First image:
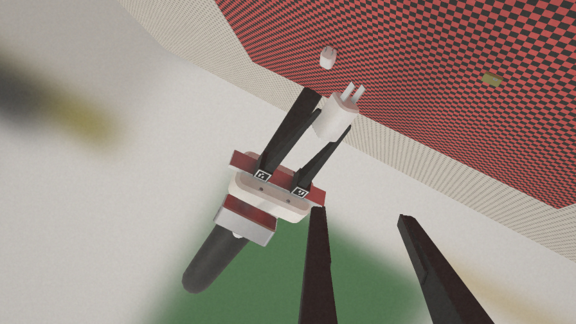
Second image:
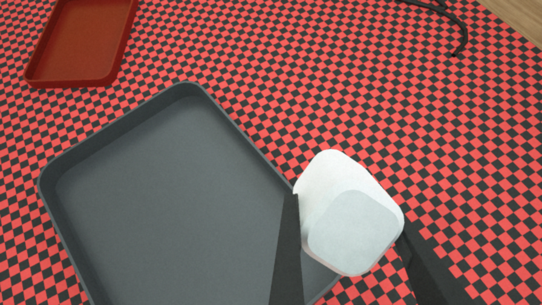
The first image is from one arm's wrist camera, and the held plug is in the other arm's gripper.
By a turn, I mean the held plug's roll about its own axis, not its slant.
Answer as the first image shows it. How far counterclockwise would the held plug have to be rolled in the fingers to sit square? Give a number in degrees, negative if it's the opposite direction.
-28

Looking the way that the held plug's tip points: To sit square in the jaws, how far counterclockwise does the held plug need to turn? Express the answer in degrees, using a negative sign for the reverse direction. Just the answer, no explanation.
28

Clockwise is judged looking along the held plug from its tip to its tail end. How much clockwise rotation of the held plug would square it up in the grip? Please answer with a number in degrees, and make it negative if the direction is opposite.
28

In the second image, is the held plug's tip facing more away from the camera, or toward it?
Away

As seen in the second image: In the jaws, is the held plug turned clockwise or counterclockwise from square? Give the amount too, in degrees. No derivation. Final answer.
Clockwise, 28°
